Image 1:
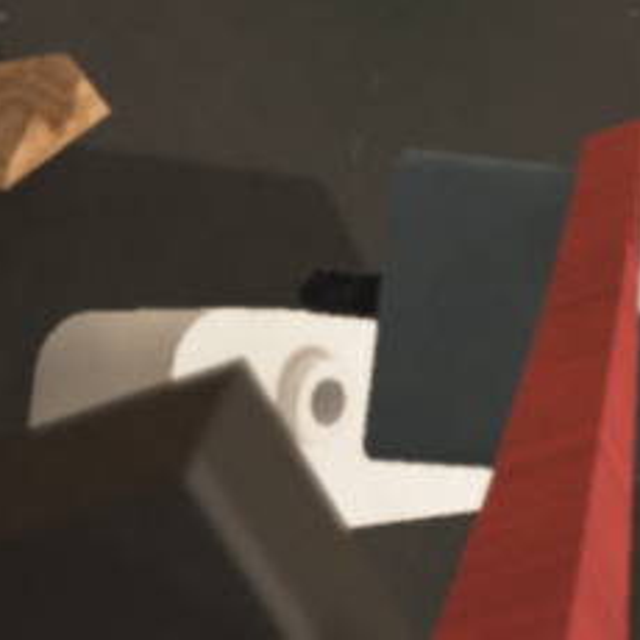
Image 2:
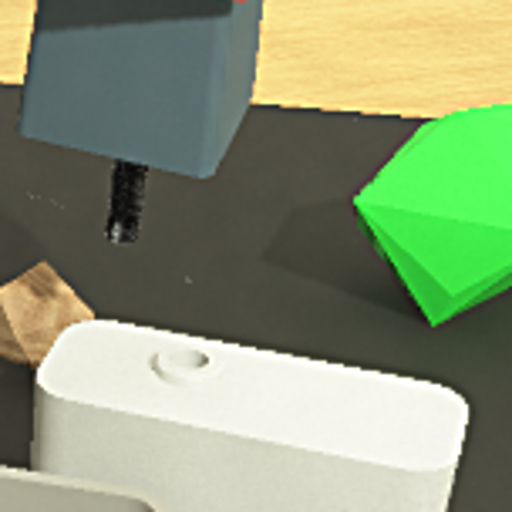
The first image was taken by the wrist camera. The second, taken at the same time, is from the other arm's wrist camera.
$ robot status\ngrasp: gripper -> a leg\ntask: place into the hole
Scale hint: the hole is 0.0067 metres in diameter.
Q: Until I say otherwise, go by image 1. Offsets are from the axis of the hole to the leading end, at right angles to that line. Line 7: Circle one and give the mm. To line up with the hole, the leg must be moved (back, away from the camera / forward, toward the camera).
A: Back, away from the camera, 17.1 mm
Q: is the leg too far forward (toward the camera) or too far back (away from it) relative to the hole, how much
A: too far forward, 17.1 mm
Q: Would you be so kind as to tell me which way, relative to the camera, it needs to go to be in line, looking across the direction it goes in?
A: Away from the camera
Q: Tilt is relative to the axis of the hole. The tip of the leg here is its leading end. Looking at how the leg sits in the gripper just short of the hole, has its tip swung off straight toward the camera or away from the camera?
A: Its tip has swung 4° toward the camera.
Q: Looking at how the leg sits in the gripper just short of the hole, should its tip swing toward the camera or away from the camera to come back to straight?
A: Its tip should swing 4° away from the camera.
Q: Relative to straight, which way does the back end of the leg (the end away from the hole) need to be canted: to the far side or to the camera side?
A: Camera side
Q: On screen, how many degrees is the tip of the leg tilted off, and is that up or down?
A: 5°, up
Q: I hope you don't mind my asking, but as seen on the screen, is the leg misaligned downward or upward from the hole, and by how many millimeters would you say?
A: Upward, 14.0 mm
